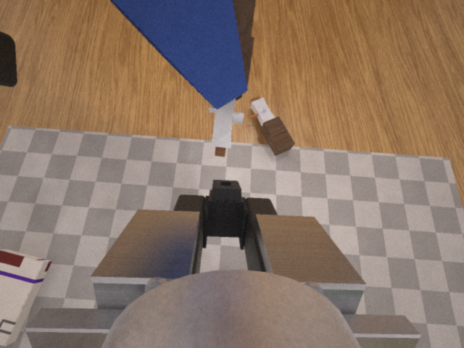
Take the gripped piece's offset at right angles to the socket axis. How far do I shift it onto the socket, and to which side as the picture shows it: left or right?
4.0 mm to the right
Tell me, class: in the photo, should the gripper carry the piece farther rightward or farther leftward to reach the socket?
It should carry it farther rightward.
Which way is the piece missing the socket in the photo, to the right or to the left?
It's missing it to the left.
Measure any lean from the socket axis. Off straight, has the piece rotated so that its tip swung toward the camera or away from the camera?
Away from the camera
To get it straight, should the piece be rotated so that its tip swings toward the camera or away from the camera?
Toward the camera
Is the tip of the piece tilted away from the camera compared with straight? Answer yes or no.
yes
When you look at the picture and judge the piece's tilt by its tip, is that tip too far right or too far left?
The tip is too far left.
